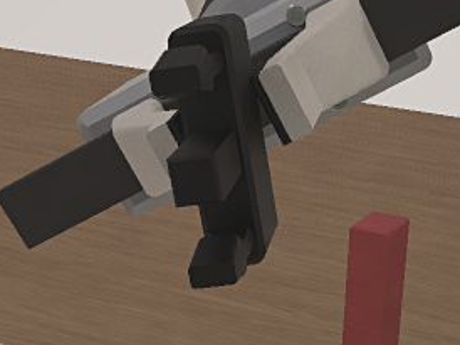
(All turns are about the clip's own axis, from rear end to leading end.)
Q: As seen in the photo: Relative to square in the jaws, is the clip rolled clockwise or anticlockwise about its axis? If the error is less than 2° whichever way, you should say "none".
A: clockwise
